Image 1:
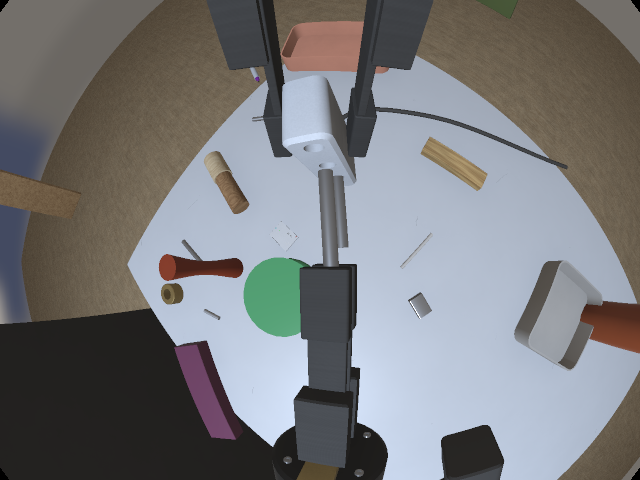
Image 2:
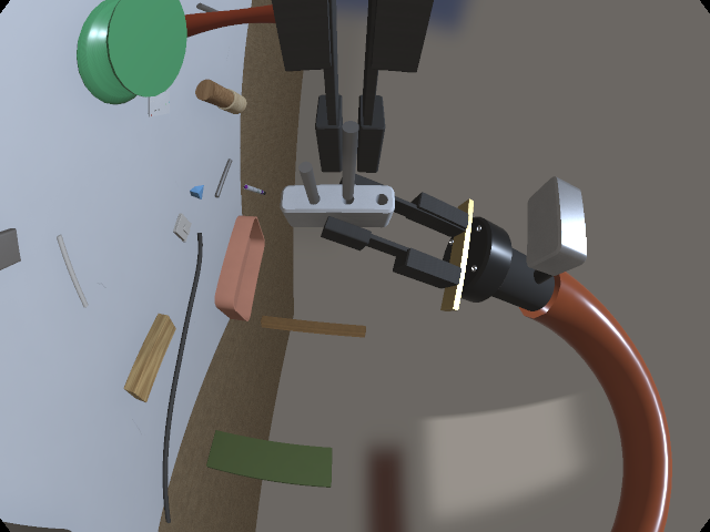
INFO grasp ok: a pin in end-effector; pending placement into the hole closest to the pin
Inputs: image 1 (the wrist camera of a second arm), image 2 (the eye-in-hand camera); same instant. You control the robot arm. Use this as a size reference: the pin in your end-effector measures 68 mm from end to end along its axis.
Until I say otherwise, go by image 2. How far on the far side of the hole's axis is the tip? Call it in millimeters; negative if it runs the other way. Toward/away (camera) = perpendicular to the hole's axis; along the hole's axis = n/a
+1.3

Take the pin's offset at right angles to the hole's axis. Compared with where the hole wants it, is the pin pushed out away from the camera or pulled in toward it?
Pushed out

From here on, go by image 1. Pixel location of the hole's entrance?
(327, 165)

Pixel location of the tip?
(325, 171)

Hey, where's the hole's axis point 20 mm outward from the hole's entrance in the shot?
(330, 205)

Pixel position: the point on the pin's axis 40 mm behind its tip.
(330, 254)

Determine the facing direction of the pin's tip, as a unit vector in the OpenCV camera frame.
[-0.06, -1.00, 0.06]

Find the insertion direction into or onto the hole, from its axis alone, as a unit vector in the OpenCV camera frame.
[-0.06, -1.00, 0.04]

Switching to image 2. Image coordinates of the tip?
(347, 195)

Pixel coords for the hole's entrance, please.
(347, 198)

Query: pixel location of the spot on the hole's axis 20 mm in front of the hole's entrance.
(347, 184)

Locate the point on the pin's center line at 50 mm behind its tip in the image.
(349, 150)

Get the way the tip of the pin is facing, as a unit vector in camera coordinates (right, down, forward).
[-0.04, 0.20, 0.98]

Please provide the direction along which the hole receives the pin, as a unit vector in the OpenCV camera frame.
[-0.02, 0.20, 0.98]

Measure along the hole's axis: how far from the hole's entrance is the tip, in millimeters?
2.9 mm

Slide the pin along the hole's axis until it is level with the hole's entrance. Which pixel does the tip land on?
(347, 197)

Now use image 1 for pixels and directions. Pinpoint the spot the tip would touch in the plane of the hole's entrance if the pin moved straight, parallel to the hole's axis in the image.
(324, 165)

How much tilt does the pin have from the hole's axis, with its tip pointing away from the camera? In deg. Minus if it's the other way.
+1
